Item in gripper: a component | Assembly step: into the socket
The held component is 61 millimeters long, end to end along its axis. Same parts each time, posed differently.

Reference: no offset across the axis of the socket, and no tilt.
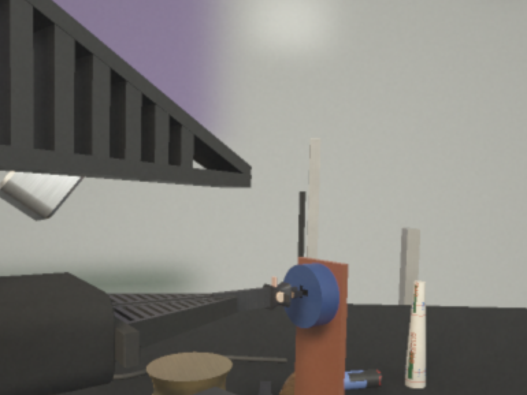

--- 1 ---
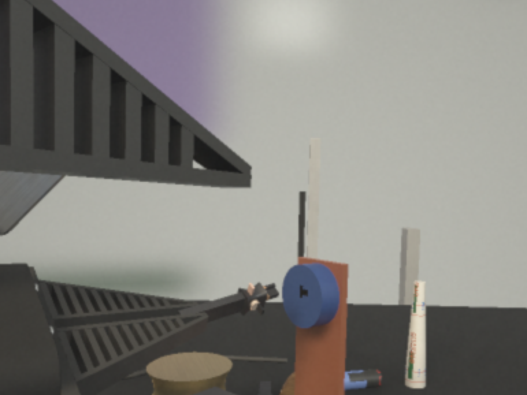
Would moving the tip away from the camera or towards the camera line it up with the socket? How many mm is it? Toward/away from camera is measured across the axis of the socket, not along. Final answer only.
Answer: Away, 4 mm
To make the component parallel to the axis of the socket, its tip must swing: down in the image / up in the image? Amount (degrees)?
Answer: Down, 9°
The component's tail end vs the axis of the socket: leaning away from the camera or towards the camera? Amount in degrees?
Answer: Away, 3°
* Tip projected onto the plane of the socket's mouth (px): (307, 287)

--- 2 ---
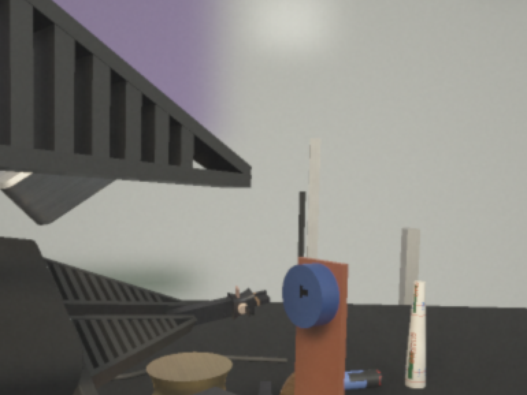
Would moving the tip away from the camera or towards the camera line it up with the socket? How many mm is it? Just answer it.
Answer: Towards, 5 mm
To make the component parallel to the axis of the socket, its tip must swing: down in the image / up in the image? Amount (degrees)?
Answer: Down, 6°
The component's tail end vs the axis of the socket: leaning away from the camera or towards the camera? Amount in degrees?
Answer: Away, 13°
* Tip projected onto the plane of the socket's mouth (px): (299, 293)

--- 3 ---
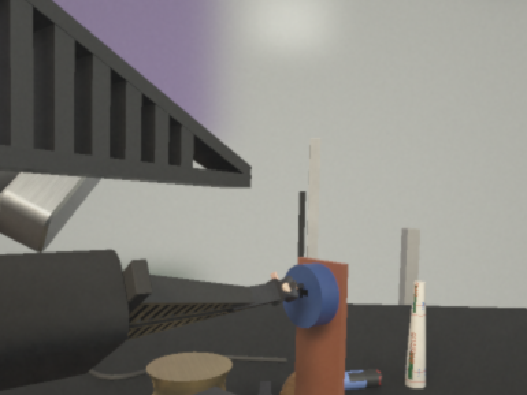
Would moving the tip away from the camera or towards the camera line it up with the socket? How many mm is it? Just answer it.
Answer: Away, 1 mm
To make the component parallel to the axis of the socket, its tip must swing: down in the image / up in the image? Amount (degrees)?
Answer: Down, 3°
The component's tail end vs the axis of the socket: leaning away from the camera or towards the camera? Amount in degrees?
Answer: Towards, 12°
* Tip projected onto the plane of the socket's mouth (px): (304, 286)

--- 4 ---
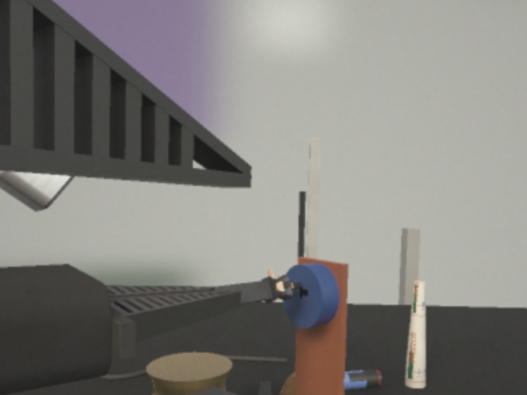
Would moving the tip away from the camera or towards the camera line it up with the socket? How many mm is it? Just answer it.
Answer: Away, 1 mm
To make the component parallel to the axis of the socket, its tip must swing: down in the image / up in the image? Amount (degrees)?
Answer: Down, 1°
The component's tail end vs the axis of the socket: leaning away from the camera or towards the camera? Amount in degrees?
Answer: Towards, 4°
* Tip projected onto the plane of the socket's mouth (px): (304, 285)
